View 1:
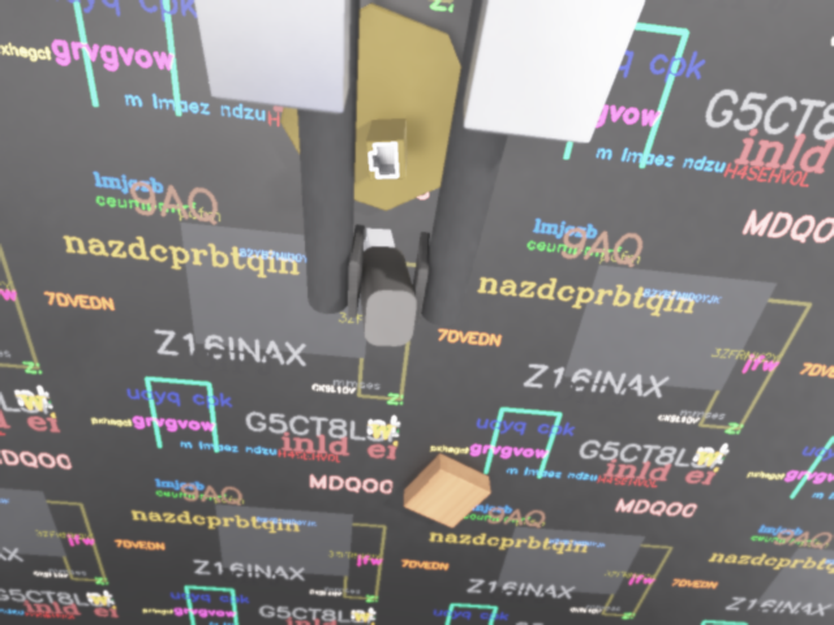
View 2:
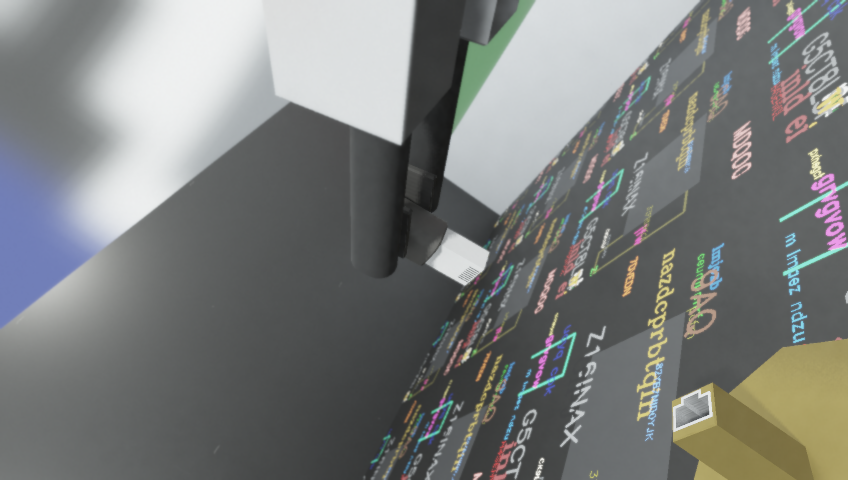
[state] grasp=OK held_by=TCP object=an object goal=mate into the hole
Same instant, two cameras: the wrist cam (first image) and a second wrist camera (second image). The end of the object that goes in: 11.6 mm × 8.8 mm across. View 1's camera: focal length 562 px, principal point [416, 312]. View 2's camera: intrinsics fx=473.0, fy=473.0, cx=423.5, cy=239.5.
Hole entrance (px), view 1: [386, 160]
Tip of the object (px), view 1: [377, 247]
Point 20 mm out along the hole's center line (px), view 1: [383, 177]
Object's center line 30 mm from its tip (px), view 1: [386, 298]
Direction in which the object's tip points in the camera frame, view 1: [-0.14, -0.51, 0.85]
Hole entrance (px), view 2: [691, 411]
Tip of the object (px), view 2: [477, 269]
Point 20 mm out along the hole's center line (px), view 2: [639, 375]
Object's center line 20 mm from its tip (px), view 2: [420, 236]
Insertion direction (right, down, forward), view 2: [0.82, 0.57, 0.03]
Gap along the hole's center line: 79.5 mm
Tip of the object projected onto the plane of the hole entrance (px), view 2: [690, 415]
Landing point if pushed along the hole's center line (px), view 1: [389, 162]
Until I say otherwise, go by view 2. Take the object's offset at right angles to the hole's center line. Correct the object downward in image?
No
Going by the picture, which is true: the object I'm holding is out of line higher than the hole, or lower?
lower
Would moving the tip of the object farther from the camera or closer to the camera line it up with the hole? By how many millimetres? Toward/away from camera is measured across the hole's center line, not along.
Farther, 0.5 mm
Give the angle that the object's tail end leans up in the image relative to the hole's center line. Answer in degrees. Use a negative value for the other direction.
-5
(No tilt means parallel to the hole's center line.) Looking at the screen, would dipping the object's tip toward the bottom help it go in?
Yes
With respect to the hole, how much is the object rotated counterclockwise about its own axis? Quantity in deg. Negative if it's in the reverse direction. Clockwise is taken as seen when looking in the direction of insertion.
-9
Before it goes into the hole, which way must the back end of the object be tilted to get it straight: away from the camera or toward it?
The back end must be tilted 7° away from the camera.
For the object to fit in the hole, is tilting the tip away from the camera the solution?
No
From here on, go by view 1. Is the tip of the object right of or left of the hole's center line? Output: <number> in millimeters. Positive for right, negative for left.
1.4
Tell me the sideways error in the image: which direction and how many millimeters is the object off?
Right, 1.4 mm
